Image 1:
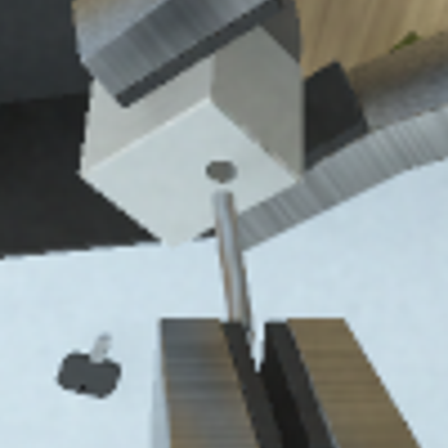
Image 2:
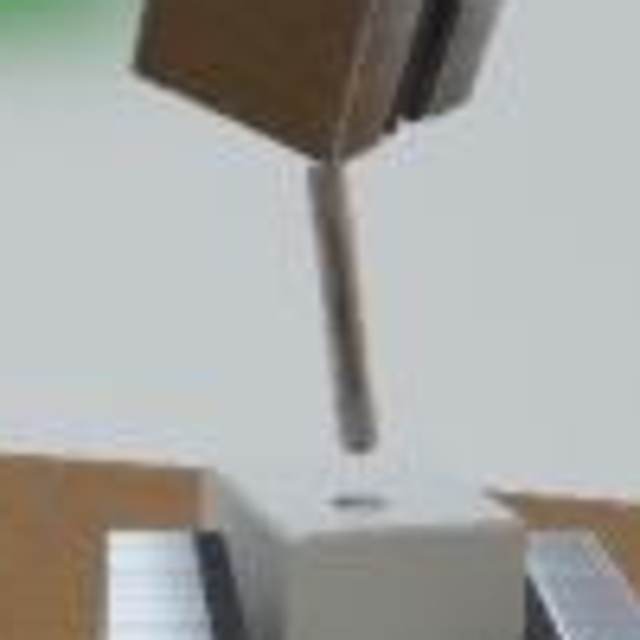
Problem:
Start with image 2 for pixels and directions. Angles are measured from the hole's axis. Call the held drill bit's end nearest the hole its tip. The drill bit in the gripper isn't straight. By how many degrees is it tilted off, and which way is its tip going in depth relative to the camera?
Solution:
7°, tip away from the camera
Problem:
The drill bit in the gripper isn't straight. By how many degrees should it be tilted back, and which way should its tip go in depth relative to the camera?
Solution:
7°, tip toward the camera
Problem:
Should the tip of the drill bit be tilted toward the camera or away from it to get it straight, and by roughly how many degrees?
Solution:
Toward the camera, 7°
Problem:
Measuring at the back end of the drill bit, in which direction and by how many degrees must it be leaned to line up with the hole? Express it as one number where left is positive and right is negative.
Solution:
-7°
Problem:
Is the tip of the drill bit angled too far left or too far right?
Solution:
Too far right
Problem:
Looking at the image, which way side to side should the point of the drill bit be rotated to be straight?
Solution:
Left
